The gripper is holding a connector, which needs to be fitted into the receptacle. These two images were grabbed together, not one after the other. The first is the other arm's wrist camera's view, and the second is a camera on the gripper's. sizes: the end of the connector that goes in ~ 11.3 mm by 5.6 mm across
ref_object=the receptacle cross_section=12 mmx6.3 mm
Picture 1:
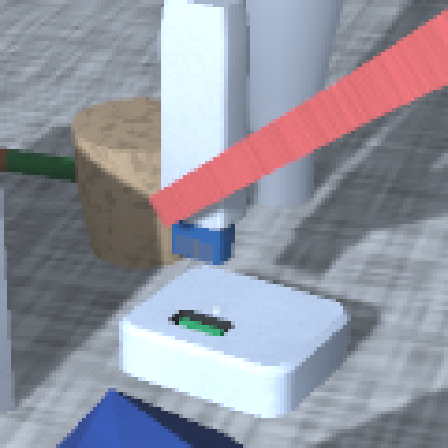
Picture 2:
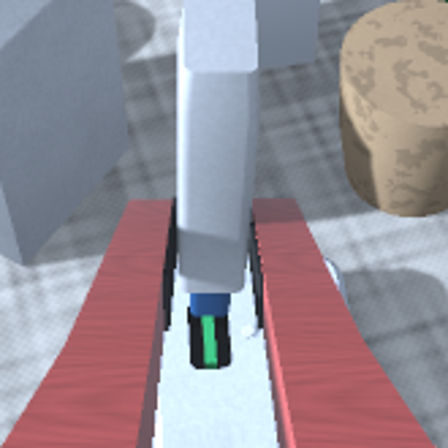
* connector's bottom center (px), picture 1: (202, 254)
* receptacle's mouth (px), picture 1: (201, 322)
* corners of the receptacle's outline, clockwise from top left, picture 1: (165, 321), (183, 307), (237, 323), (220, 337)
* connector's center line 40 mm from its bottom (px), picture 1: (204, 41)
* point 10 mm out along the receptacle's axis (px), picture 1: (201, 275)
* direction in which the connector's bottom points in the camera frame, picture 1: [-0.02, 0.87, 0.49]
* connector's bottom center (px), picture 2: (209, 283)
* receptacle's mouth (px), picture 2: (209, 334)
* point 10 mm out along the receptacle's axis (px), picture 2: (208, 299)
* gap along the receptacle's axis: 14.2 mm
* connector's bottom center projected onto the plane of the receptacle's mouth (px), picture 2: (210, 334)
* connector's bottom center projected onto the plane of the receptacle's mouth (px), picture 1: (201, 322)

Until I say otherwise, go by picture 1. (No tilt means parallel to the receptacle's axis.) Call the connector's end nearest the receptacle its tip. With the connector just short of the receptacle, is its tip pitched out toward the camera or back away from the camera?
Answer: Out toward the camera

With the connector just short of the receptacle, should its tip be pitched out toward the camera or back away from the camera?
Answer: Back away from the camera

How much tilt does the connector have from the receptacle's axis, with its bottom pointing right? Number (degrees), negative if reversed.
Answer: 0

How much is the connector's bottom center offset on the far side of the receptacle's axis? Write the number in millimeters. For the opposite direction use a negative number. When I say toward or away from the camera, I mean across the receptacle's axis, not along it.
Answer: 0.2

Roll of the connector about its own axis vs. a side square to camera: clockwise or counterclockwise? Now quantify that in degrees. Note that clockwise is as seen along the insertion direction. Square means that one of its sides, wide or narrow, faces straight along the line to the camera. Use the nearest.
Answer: Hard to tell from this view: probably between 57° clockwise and 28° clockwise. A closer look or another angle would help.

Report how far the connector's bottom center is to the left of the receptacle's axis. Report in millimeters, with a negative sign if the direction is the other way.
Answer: -0.1
